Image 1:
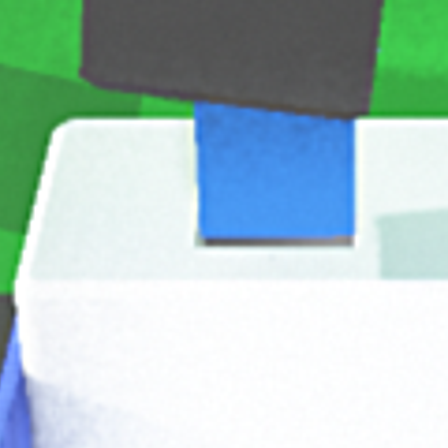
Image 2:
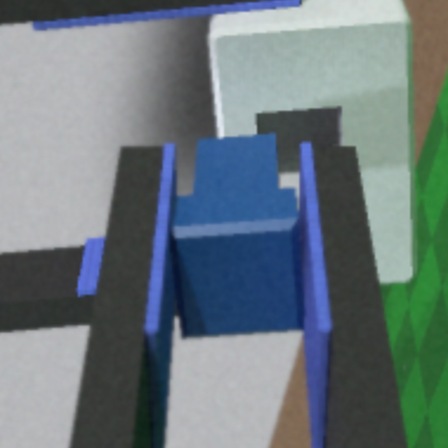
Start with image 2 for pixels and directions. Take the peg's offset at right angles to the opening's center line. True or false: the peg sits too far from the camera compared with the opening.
True
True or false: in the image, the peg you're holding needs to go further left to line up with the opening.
False
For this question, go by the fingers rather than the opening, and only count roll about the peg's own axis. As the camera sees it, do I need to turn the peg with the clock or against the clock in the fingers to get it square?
with
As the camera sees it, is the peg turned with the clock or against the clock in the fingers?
against
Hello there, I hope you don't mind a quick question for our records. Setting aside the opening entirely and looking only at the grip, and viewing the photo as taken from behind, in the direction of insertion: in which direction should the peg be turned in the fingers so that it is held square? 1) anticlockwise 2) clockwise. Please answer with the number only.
2
